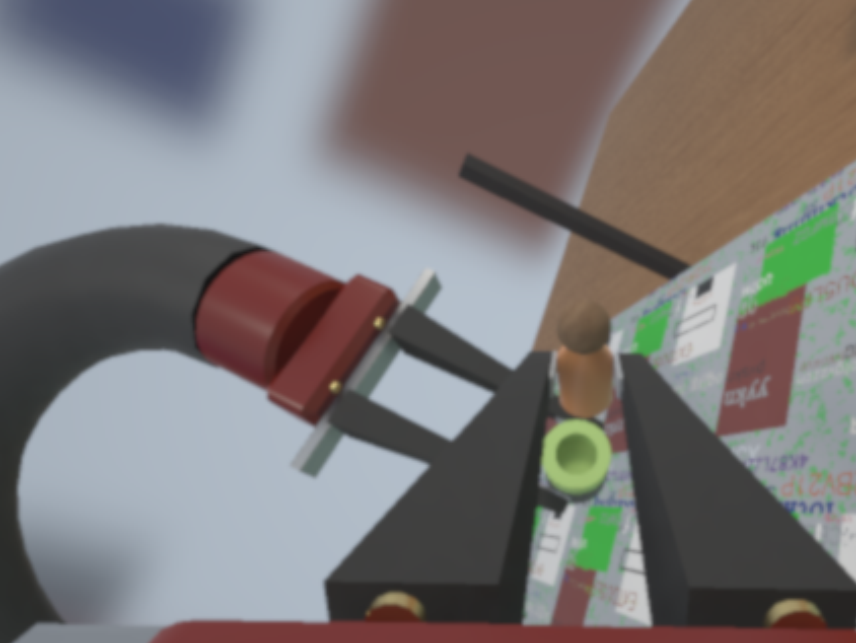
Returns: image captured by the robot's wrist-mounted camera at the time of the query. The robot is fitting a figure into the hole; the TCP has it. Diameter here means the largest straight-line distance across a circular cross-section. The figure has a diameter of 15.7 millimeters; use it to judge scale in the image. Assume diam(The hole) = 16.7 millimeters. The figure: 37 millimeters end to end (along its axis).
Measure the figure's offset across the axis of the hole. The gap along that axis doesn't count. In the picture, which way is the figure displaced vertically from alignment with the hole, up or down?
Up

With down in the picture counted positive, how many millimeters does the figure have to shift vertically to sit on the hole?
2.7 mm

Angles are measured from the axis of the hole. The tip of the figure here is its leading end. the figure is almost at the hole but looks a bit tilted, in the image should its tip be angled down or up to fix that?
its tip should be angled up.

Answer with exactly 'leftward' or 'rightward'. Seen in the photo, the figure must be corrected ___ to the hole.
leftward
